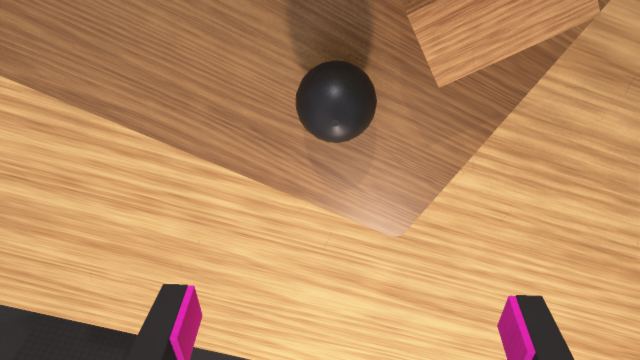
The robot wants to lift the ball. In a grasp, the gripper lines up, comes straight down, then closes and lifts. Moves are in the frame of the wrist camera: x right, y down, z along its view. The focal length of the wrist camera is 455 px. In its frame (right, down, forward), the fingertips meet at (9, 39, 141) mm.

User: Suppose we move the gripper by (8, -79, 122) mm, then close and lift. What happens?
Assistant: It's held firmly, and lifts cleanly.

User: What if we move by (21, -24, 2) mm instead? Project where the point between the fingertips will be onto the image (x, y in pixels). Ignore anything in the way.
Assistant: (415, 227)

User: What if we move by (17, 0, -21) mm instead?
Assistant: (417, 326)

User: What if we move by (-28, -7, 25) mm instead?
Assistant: (266, 267)

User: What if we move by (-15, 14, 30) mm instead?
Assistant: (302, 320)

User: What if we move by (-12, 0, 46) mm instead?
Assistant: (312, 274)

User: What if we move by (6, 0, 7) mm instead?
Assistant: (366, 299)

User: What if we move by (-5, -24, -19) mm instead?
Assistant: (333, 237)
